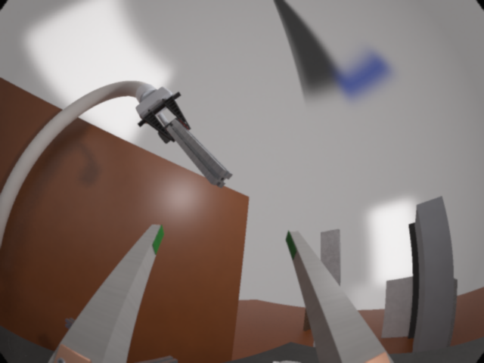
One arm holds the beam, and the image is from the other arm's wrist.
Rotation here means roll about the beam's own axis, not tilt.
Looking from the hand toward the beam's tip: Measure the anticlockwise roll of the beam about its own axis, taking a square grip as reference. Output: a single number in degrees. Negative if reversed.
-18

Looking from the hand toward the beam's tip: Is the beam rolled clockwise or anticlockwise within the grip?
clockwise

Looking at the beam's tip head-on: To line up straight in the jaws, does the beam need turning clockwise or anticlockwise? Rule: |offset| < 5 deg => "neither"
clockwise
